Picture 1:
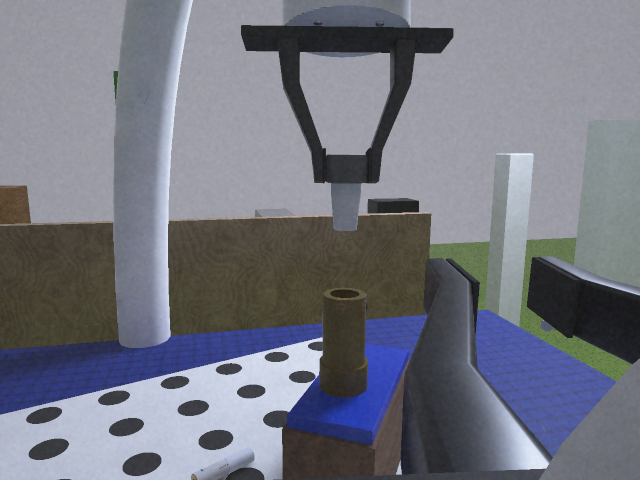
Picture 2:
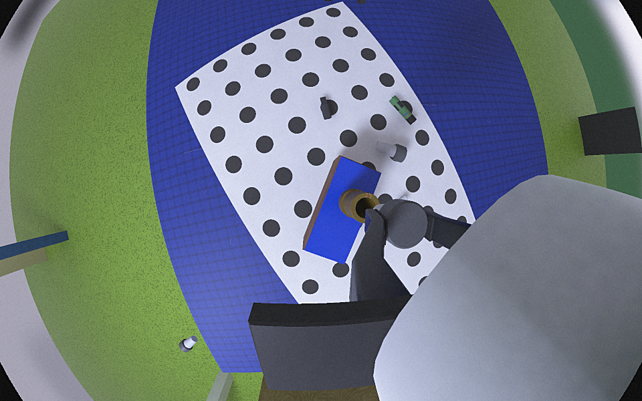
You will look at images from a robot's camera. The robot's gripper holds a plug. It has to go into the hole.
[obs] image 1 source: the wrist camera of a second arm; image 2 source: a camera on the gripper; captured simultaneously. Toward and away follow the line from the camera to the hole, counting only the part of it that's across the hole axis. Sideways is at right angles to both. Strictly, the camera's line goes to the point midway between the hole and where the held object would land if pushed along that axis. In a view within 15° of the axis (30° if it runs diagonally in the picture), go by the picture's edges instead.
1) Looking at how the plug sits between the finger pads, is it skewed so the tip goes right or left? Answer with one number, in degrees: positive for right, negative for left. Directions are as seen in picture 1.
0
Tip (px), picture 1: (345, 229)
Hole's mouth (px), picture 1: (344, 293)
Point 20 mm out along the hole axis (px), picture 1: (345, 262)
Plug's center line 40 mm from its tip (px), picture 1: (346, 161)
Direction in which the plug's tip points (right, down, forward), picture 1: [-0.01, 0.98, 0.18]
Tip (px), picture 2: (380, 213)
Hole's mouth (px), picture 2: (365, 208)
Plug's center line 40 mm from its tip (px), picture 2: (405, 224)
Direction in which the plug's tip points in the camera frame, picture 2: [-0.06, -0.07, 1.00]
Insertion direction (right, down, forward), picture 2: [-0.06, -0.07, 1.00]
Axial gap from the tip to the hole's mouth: 40.2 mm
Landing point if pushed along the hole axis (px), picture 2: (366, 207)
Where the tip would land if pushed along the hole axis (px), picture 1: (344, 293)
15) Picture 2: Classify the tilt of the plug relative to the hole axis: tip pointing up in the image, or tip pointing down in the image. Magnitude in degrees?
0 degrees
